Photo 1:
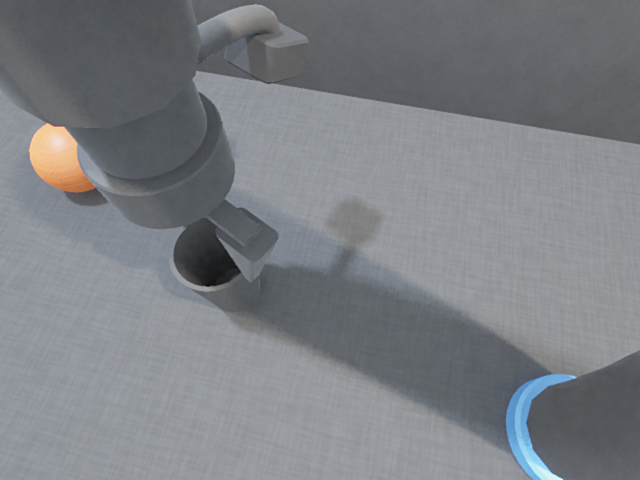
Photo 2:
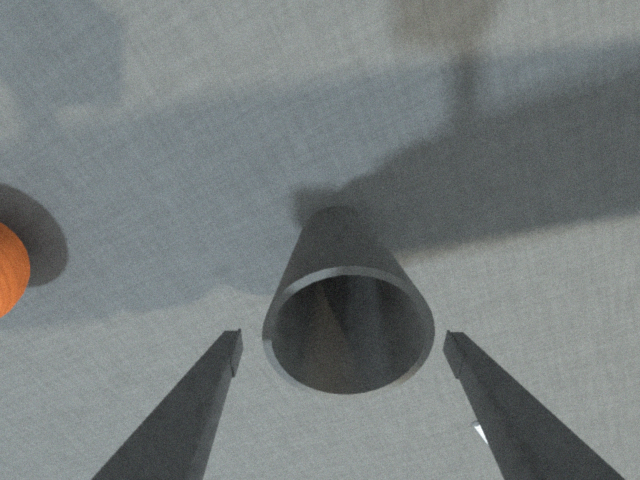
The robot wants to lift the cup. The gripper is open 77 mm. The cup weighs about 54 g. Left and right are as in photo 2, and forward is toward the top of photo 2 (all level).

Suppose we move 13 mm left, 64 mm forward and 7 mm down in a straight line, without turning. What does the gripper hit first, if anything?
Nothing
